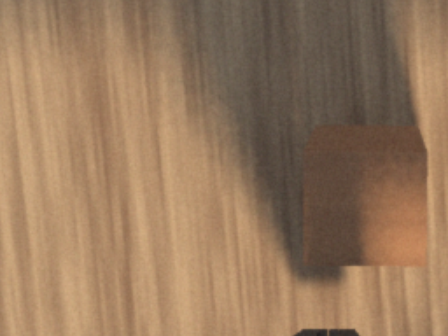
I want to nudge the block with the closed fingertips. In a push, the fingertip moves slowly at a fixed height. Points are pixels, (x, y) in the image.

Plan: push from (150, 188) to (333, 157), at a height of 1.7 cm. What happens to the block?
It slides, and turns clockwise by about 20° (seen from above).
